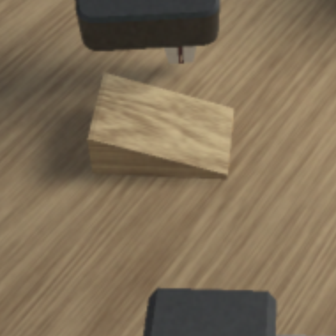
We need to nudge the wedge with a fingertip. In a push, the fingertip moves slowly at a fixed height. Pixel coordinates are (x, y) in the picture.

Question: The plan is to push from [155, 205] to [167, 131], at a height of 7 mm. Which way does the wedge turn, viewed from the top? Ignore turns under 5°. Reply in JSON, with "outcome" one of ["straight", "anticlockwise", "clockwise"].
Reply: {"outcome": "anticlockwise"}
